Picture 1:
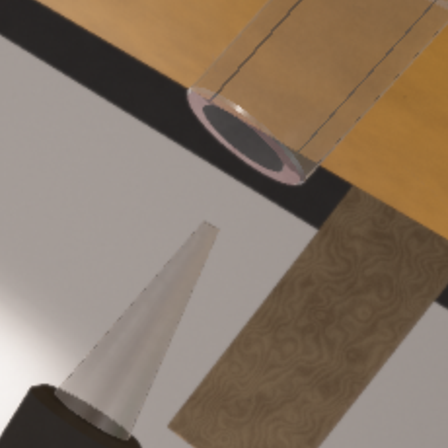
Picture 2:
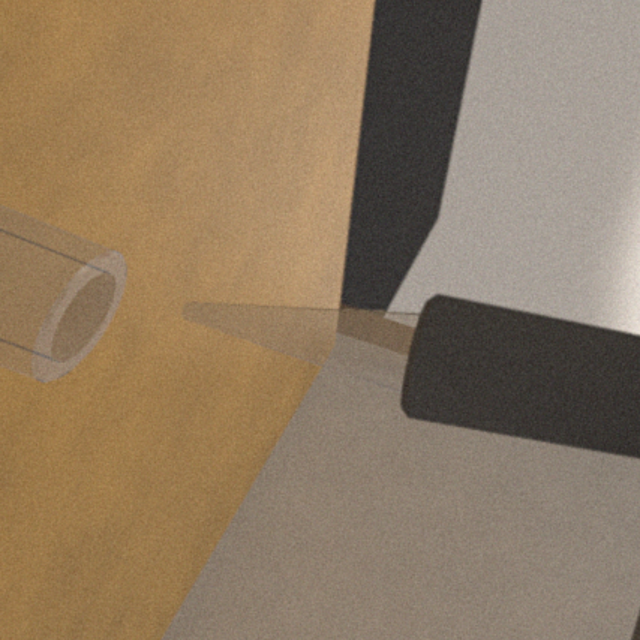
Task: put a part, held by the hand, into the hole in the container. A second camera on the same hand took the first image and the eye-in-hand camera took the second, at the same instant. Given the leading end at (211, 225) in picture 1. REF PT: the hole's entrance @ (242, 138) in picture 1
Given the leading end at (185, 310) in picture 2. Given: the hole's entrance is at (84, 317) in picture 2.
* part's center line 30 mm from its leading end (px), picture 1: (74, 441)
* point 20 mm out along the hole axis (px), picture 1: (122, 271)
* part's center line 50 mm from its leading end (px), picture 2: (606, 390)
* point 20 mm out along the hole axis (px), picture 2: (257, 384)
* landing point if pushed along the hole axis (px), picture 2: (105, 278)
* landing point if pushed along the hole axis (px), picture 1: (265, 165)

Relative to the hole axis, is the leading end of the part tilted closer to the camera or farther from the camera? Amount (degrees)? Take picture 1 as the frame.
closer, 7°

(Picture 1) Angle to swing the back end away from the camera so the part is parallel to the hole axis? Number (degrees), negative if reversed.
-7

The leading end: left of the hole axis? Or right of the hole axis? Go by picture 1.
right

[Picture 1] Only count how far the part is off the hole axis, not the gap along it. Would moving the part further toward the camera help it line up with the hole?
Yes

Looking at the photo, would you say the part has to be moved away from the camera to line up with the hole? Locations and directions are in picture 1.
No

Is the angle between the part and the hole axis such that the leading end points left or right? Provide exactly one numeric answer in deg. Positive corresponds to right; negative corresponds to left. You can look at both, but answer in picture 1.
-10

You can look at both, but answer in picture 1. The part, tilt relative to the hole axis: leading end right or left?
left

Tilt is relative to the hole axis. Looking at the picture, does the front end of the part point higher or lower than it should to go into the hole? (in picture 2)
lower

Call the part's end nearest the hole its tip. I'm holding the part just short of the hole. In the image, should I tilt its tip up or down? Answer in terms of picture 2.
Up
